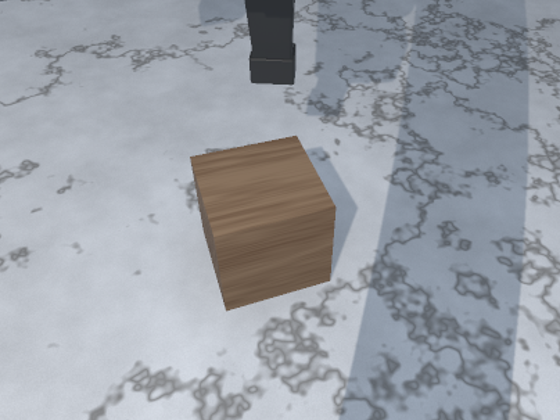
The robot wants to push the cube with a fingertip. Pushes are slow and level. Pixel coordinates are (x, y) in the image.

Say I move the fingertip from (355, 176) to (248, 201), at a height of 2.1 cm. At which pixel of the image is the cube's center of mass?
(262, 220)

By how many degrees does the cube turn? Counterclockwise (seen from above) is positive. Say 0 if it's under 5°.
43
